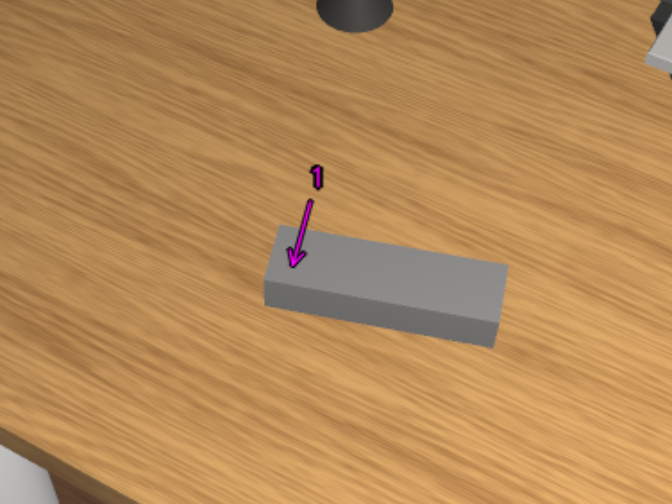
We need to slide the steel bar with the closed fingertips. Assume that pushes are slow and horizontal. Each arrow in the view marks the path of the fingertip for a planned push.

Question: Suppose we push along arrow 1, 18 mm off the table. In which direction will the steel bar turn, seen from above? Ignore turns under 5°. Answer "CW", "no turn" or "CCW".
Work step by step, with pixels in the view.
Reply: The push goes from [310, 201] to [292, 265].
In the view, it goes mostly down.
The center of mass is at [385, 285]. Projected to the push's height, it's at [385, 279].
The push's line passes left of the center of mass.
Pushing down, left of the center of mass, turns it counterclockwise.
Answer: CCW
